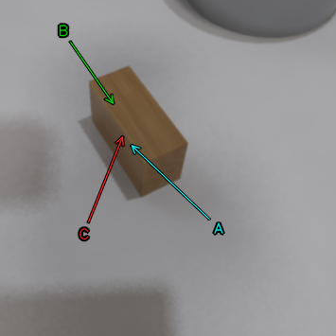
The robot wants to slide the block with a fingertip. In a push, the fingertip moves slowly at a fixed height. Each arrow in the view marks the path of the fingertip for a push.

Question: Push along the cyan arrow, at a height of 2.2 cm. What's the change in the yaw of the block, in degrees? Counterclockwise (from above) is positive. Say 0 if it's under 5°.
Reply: -23
